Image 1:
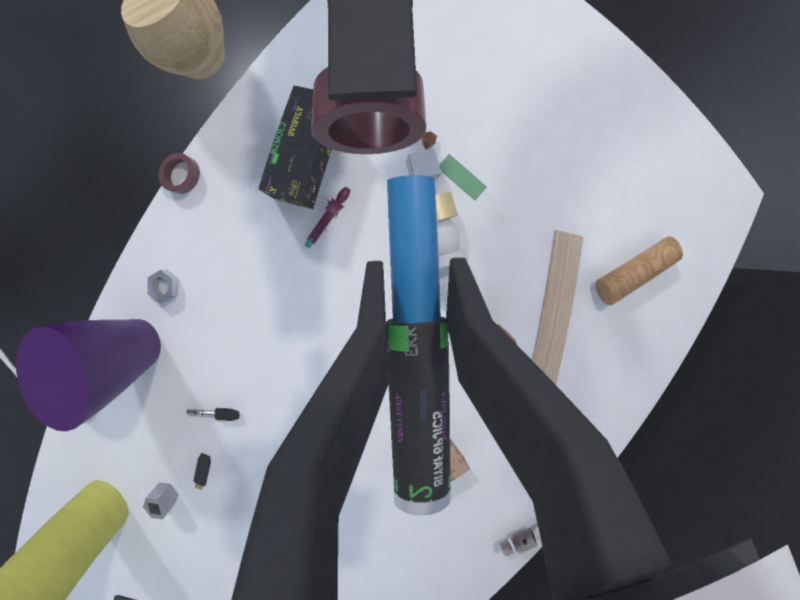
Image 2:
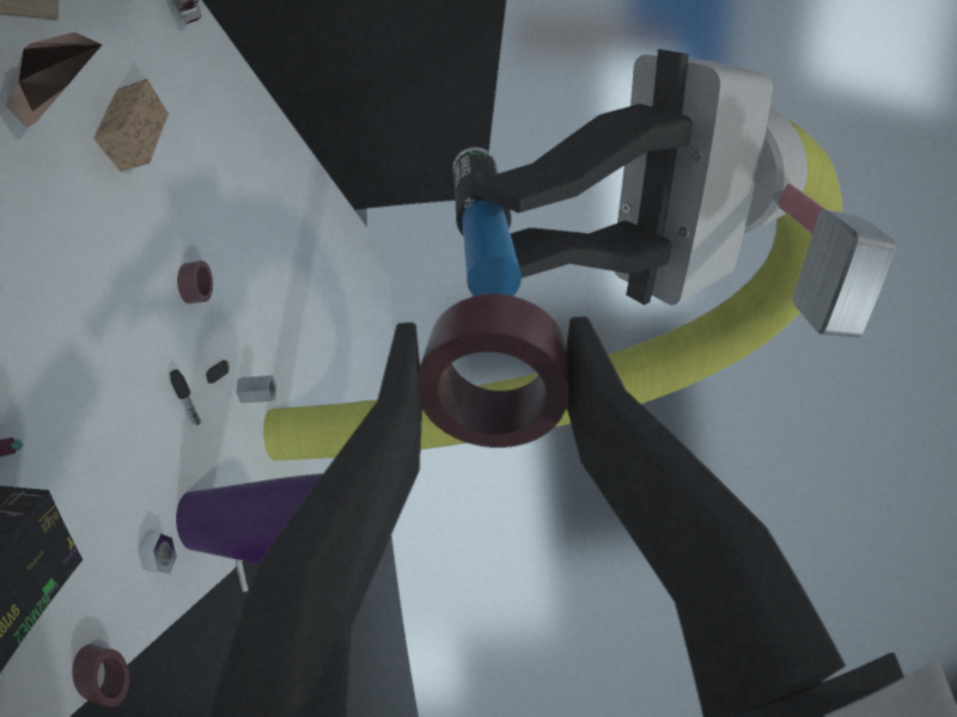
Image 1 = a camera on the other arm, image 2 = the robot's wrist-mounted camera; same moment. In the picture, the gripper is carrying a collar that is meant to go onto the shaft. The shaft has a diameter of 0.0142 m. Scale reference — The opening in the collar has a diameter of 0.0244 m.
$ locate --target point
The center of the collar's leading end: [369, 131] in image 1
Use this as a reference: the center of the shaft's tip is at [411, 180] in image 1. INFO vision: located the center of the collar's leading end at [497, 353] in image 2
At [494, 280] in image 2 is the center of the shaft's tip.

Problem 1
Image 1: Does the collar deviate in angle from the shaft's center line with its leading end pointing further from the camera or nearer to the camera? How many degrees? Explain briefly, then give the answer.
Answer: Leading end at [369, 131]
10 mm back along its center line: [368, 103]
If it were straight, that would be at [368, 101]
The difference has a component of 2.0 px further from the camera
At about 1.19 px/mm, that's 2.0 / 1.19 = 1.7 mm
Its back end leans asin(1.7 / 10) = 10° that way, so its leading end points nearer to the camera
Answer: nearer, 10 degrees
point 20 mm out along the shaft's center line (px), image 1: [407, 116]
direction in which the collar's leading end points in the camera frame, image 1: [0.04, 1.00, -0.08]
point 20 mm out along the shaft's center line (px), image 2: [501, 324]
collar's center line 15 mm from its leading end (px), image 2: [491, 393]
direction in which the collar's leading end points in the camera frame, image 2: [0.11, -0.61, 0.79]
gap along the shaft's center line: 15.5 mm
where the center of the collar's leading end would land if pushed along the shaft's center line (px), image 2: [492, 318]
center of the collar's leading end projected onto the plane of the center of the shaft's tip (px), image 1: [370, 181]
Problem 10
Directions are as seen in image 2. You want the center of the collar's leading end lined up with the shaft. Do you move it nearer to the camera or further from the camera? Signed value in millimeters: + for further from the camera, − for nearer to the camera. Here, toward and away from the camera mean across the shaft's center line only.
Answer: -11.6
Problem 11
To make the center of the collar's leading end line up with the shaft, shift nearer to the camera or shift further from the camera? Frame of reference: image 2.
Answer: nearer
